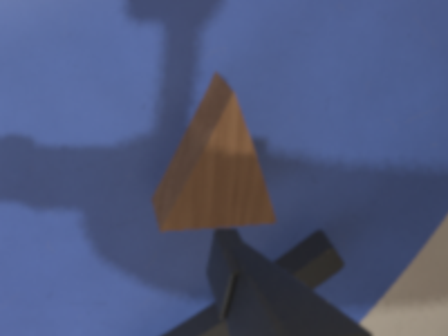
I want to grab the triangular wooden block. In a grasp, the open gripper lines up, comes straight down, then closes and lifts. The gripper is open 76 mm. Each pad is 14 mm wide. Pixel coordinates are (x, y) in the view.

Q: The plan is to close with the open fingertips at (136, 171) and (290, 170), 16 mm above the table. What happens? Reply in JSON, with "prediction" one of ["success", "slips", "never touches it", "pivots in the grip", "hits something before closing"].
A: {"prediction": "success"}
